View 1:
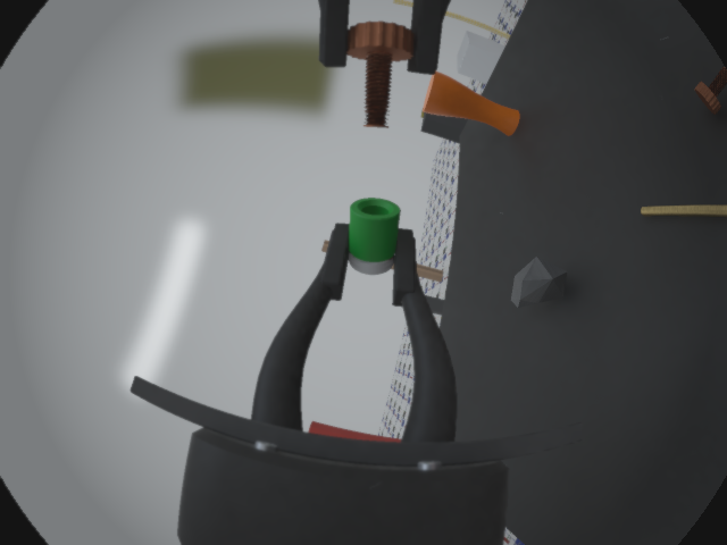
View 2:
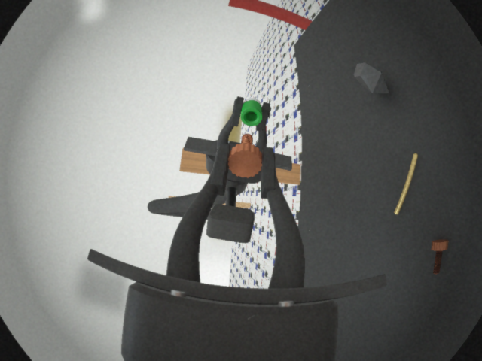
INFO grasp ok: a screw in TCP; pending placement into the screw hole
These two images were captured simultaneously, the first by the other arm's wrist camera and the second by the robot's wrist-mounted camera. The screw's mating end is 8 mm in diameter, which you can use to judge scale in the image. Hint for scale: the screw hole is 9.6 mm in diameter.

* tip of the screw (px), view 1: [375, 127]
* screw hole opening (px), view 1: [375, 207]
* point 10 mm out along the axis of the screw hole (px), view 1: [377, 180]
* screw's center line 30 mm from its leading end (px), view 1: [380, 35]
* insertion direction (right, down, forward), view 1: [-0.05, 0.77, 0.63]
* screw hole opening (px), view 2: [251, 117]
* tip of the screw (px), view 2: [247, 138]
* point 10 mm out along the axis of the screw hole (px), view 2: [250, 123]
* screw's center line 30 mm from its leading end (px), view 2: [245, 163]
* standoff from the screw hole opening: 27.8 mm
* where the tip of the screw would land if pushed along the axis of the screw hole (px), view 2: [248, 119]
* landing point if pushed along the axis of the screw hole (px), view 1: [370, 209]

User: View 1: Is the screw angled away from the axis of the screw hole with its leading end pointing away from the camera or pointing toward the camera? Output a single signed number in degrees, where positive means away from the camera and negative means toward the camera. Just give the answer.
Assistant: -7

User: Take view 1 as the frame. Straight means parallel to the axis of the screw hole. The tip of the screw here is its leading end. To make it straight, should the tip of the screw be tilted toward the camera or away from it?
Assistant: The tip should be tilted 7° away from the camera.

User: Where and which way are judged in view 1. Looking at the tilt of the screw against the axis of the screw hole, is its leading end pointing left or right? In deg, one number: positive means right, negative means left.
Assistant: 1

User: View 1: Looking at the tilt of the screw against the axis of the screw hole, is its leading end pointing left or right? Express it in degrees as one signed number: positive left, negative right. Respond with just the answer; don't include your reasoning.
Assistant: -1

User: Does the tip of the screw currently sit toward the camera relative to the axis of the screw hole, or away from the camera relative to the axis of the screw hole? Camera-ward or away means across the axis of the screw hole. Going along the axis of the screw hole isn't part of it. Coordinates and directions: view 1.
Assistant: toward

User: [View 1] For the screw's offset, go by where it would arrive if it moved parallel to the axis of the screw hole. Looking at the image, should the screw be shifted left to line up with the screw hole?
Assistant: No

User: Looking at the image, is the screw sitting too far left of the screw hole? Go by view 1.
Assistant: Yes
